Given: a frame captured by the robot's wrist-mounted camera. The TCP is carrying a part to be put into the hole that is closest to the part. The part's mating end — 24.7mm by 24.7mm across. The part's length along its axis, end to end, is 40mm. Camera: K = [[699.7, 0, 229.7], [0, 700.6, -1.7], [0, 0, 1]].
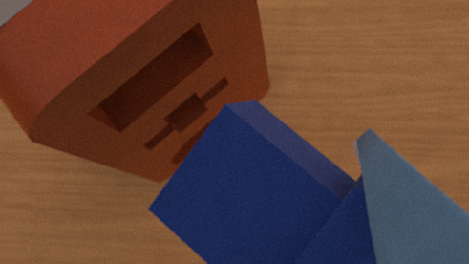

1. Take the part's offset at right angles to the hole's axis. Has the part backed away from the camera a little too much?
No
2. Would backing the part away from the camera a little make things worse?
No
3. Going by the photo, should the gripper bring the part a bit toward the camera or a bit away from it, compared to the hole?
A bit away from the camera, 2 mm.
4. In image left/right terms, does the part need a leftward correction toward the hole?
No
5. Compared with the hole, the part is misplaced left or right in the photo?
Left
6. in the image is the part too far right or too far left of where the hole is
too far left
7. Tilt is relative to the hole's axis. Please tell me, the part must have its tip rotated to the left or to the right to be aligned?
To the right.
